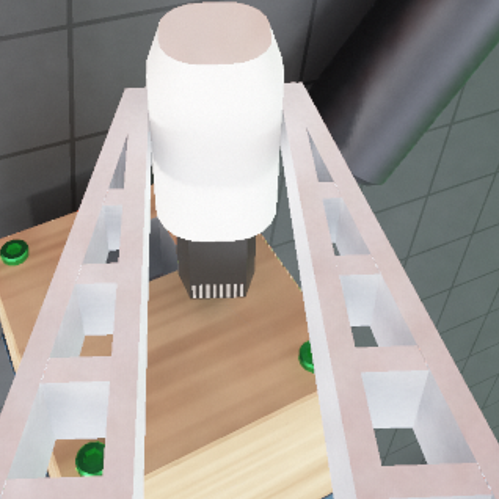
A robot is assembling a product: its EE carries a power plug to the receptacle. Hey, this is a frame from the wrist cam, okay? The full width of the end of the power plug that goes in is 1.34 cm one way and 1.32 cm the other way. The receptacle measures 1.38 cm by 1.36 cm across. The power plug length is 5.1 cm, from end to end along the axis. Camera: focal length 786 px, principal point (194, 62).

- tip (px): (216, 267)

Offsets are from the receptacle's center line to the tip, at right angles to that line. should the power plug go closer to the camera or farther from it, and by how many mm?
farther from the camera, 8.2 mm

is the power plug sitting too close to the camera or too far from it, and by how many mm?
too close to the camera, 8.2 mm
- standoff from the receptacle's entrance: 4.8 mm
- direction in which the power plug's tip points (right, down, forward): [0.02, 0.80, 0.60]
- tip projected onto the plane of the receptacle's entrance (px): (216, 284)

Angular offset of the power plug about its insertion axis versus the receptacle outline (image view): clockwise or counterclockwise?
clockwise

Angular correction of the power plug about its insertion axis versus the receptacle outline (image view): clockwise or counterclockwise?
counterclockwise
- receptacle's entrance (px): (139, 253)
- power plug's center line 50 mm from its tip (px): (214, 35)
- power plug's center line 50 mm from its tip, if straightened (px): (215, 35)
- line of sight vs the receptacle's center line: 39.6 deg
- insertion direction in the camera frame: [0.02, 0.80, 0.60]
